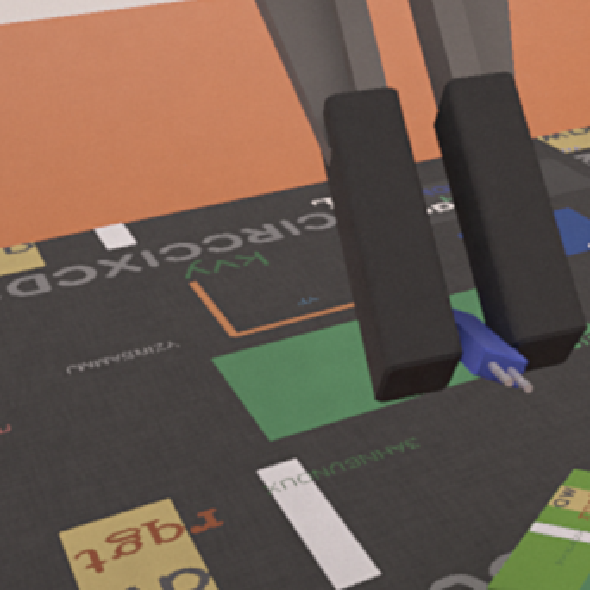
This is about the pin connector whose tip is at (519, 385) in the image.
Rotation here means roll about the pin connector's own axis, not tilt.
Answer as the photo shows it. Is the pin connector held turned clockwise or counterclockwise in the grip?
Clockwise
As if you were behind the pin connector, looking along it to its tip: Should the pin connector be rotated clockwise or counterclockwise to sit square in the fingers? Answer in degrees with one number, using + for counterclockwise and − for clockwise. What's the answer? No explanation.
-28
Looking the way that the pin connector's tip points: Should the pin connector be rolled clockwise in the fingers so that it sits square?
Yes
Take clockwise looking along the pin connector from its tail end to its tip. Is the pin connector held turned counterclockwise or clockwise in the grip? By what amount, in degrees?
Counterclockwise, 28°
